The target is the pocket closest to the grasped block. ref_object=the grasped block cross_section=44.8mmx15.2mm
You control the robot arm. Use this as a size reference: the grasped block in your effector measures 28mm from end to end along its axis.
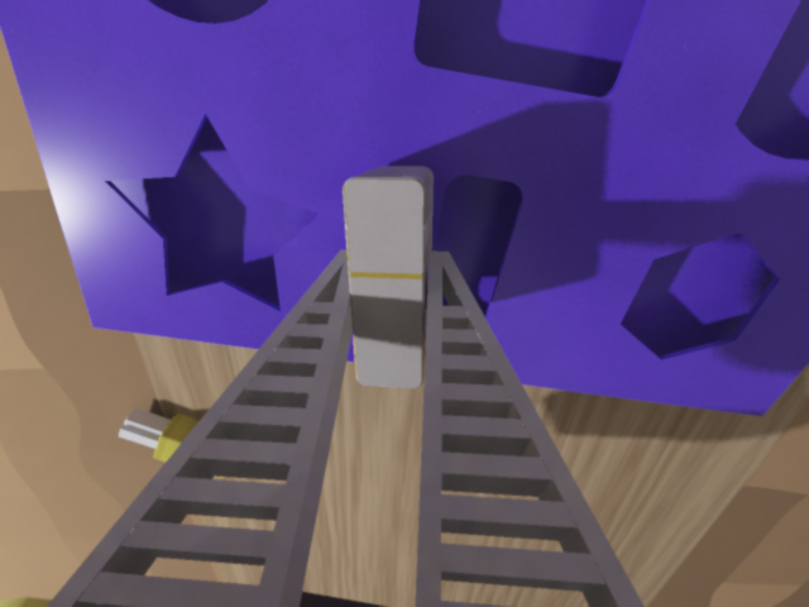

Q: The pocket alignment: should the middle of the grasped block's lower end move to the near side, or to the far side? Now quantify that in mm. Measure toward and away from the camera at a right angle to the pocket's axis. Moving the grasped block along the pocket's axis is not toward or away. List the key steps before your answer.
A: Leading end at (403, 255), pocket at (465, 267)
Gap along the axis ≈ 5.3 mm
Pushed straight in, it lands at (403, 248)
Its miss has a component of 27.4 px to the near side
Scale that way ≈ 3.28 px/mm
Offset = 27.4 / 3.28 = 8.4 mm
Final answer: Far side, 8.4 mm

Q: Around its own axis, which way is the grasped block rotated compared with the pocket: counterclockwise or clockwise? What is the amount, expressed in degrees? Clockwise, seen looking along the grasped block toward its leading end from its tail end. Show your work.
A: Across its leading end, its midline runs from (376, 255) to (430, 256)
Matched to the pocket, that would run from (376, 250) to (429, 260)
So it's rolled about 10° counterclockwise
Final answer: Counterclockwise, 10°

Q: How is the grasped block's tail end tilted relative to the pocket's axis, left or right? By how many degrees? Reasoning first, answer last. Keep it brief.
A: Leading end at (403, 255)
20 mm back along its center line: (392, 281)
If it were straight, that would be at (401, 291)
The difference has a component of 7.2 px left
At about 4.53 px/mm, that's 7.2 / 4.53 = 1.6 mm
Its tail end leans asin(1.6 / 20) = 5° that way, so its leading end points right
Final answer: Left, 5°

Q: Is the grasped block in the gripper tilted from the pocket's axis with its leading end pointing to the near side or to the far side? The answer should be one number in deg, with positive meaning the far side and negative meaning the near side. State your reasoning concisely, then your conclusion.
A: Leading end at (403, 255)
20 mm back along its center line: (392, 281)
If it were straight, that would be at (401, 291)
The difference has a component of 10.4 px to the near side
At about 4.07 px/mm, that's 10.4 / 4.07 = 2.6 mm
Its tail end leans asin(2.6 / 20) = 7° that way, so its leading end points to the far side
Final answer: 7

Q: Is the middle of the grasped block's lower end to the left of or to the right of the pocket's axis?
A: Left

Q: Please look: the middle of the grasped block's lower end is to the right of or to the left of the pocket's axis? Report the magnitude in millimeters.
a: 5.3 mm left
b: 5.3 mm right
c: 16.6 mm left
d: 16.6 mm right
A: c

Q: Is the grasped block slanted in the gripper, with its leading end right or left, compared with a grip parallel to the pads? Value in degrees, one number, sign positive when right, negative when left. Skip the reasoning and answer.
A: 2
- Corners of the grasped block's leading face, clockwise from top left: (373, 168), (431, 168), (429, 330), (379, 328)
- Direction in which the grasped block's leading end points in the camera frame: [0.12, -0.40, 0.91]
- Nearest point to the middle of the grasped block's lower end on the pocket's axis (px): (468, 276)
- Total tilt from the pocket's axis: 9°
